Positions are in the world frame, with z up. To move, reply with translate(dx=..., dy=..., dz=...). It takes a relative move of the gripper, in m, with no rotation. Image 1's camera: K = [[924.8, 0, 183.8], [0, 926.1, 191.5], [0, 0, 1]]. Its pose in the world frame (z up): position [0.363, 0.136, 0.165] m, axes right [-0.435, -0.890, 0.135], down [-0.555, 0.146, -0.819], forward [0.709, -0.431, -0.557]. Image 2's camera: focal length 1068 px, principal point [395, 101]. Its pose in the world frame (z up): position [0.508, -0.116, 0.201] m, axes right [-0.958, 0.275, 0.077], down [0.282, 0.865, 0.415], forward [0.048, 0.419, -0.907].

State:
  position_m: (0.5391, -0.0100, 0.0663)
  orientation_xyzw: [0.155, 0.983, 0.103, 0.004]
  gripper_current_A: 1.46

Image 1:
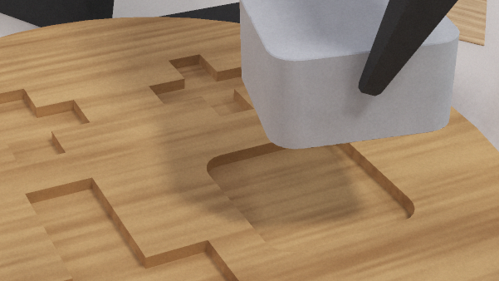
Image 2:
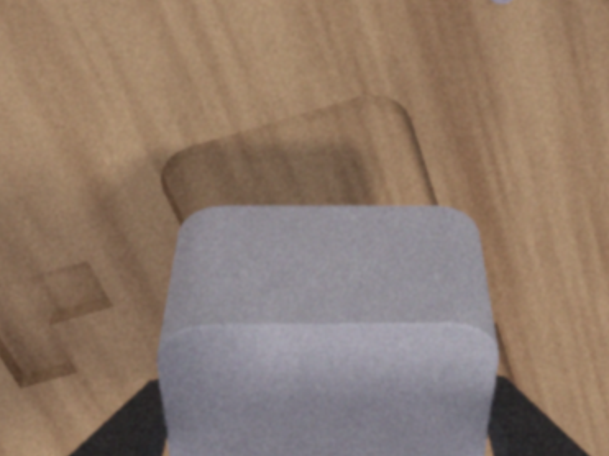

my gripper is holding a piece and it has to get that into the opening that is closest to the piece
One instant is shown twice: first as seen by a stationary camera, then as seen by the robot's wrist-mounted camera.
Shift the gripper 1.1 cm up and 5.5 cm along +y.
translate(dx=0.0000, dy=0.0550, dz=0.0110)
